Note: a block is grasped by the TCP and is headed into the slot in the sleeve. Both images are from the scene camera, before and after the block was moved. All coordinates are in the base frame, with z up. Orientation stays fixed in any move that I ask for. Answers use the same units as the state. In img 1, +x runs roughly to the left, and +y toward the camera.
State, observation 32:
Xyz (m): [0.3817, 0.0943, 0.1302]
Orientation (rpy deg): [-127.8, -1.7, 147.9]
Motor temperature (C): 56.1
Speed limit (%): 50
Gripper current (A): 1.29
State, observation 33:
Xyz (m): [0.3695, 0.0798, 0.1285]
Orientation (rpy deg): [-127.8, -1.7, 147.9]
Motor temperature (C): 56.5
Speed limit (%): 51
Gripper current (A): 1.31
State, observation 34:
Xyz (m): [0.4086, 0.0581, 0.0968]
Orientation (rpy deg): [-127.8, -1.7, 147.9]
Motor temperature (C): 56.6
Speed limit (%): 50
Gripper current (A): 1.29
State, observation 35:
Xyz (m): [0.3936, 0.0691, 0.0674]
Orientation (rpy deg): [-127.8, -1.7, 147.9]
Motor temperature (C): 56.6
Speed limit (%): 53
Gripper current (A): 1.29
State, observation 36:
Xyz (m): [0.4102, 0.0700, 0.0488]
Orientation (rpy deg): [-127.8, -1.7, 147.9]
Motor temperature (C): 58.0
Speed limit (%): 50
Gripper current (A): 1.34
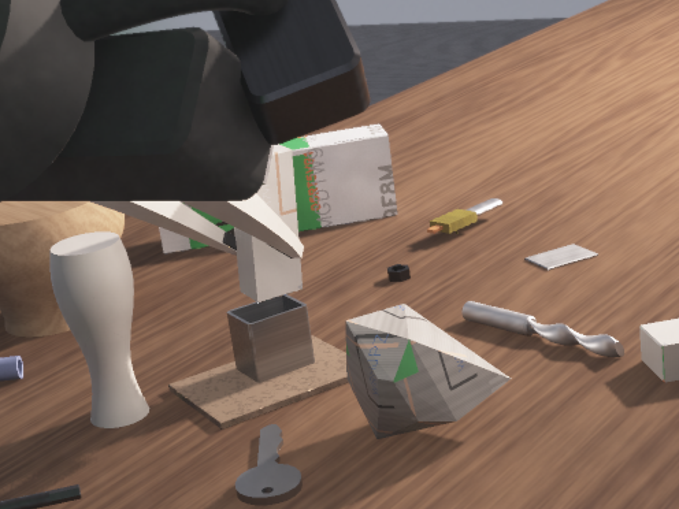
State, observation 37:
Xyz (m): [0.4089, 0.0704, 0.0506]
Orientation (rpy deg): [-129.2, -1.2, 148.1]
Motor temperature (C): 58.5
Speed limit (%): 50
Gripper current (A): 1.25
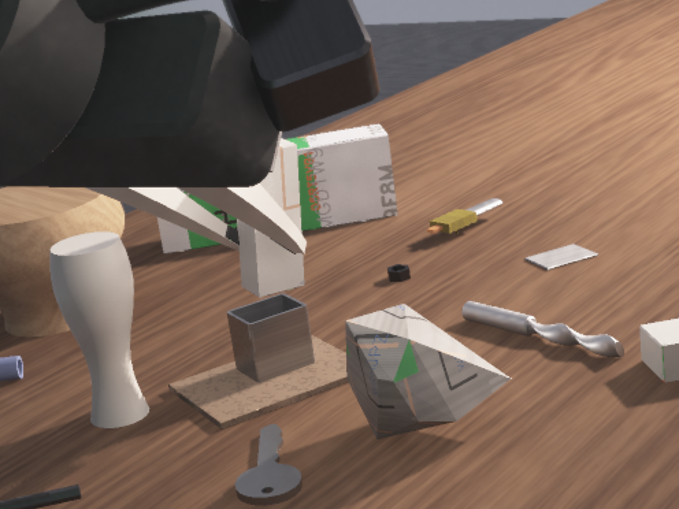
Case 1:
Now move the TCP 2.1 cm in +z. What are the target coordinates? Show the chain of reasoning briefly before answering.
Now at [0.4089, 0.0704, 0.0506]
Move by [0.0000, 0.0000, 0.0210]
x: 0.4089 + 0.0000 = 0.4089
y: 0.0704 + 0.0000 = 0.0704
z: 0.0506 + 0.0210 = 0.0716
Answer: [0.4089, 0.0704, 0.0716]
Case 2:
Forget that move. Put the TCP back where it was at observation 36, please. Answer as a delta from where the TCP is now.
[0.0013, -0.0004, -0.0018]
